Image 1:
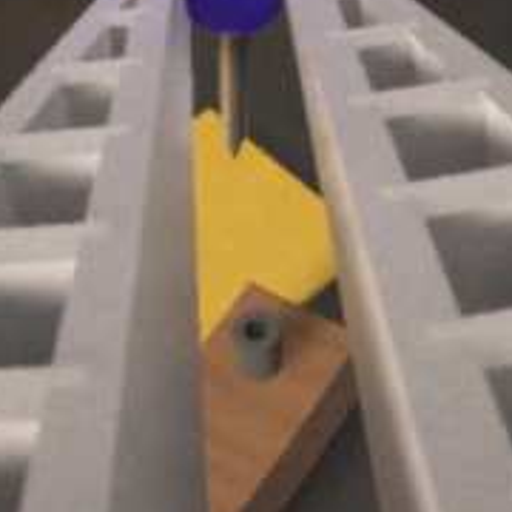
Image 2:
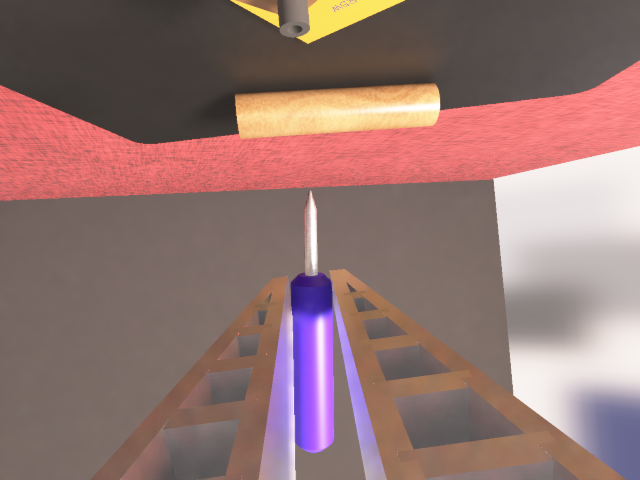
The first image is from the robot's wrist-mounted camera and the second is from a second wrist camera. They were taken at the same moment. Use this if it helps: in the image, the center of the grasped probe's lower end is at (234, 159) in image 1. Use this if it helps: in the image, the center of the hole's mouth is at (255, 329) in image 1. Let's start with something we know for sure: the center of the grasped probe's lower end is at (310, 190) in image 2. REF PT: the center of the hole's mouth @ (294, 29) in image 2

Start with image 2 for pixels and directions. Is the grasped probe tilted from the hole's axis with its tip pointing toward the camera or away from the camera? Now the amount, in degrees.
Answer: Toward, 7 degrees
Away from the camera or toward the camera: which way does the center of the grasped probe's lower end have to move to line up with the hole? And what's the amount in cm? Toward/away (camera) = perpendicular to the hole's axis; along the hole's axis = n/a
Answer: Toward, 0.3 cm
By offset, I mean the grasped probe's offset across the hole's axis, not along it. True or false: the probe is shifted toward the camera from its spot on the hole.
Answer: False
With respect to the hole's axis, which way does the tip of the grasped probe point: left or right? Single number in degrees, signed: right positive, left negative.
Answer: +5
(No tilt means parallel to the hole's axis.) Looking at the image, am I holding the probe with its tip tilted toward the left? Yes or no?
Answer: No
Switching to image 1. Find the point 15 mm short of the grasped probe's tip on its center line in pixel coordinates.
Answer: (233, 63)
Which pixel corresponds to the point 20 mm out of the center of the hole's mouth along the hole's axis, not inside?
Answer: (246, 259)
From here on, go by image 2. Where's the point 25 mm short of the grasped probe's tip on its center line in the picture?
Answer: (311, 289)
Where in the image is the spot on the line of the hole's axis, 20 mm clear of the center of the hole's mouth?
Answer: (302, 112)
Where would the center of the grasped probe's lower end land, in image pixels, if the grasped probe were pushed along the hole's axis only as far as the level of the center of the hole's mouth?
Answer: (295, 35)
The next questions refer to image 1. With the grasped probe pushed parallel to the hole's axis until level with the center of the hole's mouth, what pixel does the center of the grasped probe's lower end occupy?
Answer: (253, 314)
